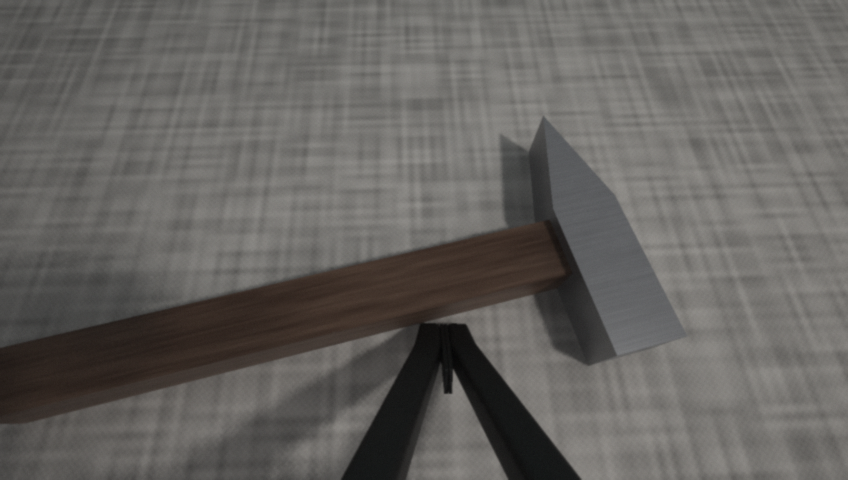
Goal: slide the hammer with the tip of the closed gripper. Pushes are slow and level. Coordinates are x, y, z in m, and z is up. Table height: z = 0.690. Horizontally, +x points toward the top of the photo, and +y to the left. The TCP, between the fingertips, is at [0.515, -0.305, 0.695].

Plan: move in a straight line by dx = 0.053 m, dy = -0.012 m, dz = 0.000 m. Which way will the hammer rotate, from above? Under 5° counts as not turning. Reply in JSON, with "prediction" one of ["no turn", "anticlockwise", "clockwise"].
{"prediction": "clockwise"}
